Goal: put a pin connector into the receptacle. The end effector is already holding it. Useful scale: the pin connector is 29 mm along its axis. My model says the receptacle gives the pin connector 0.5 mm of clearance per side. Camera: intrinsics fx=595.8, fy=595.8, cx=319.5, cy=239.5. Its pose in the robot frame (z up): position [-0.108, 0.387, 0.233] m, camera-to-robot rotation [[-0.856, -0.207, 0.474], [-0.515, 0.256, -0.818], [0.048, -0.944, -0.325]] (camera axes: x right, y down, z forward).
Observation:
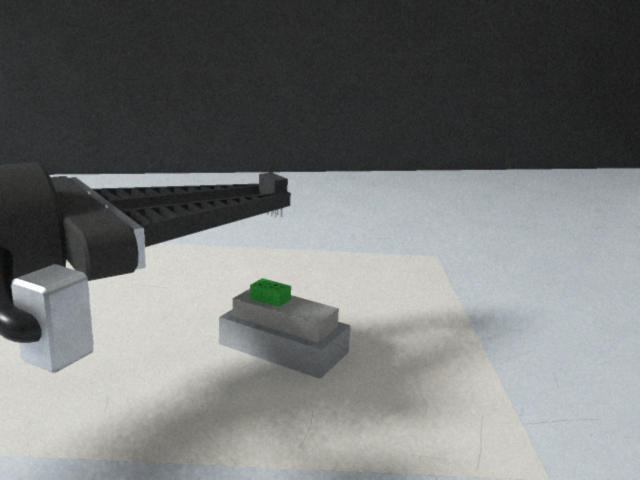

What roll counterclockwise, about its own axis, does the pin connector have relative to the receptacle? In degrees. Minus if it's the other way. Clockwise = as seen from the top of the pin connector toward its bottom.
-25
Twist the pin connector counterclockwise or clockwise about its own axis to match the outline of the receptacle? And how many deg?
counterclockwise, 25 degrees
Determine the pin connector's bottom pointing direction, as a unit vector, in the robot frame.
[0.00, -0.02, -1.00]
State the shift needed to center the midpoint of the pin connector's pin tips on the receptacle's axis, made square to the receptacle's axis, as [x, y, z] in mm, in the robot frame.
[0.1, 0.4, 0.0]
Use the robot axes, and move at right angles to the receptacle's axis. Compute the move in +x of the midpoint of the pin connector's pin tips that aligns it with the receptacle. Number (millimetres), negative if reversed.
0.1
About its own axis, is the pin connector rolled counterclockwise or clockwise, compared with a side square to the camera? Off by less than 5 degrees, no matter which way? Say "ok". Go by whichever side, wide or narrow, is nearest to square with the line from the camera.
counterclockwise
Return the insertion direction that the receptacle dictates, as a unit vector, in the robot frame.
[0.00, 0.00, -1.00]
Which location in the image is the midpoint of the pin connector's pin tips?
(272, 214)
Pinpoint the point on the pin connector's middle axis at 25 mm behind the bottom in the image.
(273, 181)
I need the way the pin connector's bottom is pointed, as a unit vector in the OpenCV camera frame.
[-0.04, 0.94, 0.34]
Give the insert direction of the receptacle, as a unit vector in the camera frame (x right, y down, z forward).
[-0.05, 0.94, 0.33]
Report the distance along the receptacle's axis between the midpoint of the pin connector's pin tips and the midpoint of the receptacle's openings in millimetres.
56.4 mm
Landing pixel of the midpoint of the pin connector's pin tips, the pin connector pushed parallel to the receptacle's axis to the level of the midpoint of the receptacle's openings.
(271, 285)
